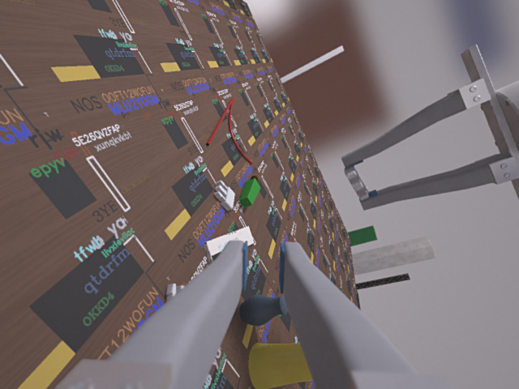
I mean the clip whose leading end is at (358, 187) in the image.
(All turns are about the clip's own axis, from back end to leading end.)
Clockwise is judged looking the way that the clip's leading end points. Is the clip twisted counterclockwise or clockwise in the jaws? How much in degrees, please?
6° clockwise

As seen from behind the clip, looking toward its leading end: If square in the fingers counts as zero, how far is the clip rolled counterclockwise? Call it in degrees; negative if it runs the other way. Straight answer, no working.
-6
